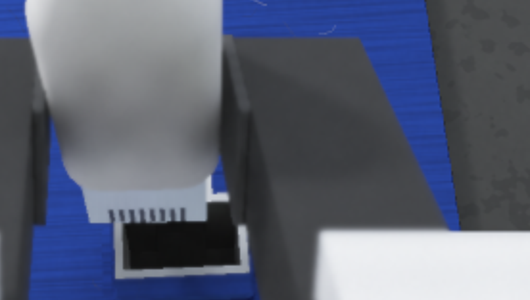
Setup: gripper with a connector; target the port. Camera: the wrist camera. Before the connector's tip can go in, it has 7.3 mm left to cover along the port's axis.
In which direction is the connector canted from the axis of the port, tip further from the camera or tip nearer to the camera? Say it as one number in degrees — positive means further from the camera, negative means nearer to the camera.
1

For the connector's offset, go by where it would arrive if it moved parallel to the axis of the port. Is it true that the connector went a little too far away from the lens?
Yes

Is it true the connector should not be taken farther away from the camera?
Yes

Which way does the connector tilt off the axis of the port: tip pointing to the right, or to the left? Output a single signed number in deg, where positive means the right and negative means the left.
0

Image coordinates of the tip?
(147, 191)

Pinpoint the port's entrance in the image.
(180, 235)

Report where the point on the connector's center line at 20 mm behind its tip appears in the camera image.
(138, 109)

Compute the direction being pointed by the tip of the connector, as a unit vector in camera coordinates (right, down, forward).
[0.08, 0.45, 0.89]

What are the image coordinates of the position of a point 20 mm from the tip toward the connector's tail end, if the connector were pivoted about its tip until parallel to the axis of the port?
(137, 107)

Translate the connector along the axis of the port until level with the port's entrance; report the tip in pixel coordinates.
(151, 217)
